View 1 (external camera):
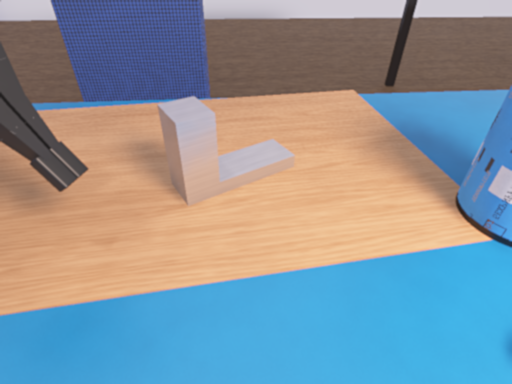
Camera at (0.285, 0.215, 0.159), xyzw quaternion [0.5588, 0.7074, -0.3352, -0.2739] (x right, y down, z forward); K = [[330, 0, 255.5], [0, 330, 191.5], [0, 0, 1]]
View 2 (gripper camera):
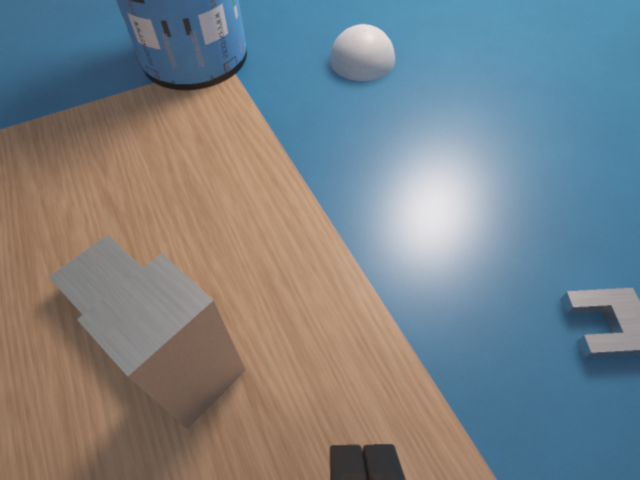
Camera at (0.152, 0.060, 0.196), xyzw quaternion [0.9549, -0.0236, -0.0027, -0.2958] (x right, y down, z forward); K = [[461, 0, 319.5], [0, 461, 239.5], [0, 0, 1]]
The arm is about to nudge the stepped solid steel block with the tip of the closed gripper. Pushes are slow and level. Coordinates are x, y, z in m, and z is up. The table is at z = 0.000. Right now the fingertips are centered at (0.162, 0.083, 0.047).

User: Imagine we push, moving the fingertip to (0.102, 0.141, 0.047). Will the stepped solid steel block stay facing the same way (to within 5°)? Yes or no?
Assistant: No

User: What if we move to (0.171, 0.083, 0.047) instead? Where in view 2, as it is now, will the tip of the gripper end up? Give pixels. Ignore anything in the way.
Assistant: (391, 456)

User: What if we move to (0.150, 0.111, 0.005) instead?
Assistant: (320, 403)

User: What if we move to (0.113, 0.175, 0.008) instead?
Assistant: (235, 267)

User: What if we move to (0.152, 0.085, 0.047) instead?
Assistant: (328, 453)

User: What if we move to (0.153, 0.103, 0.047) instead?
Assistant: (328, 391)

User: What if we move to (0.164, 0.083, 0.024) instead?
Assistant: (365, 469)
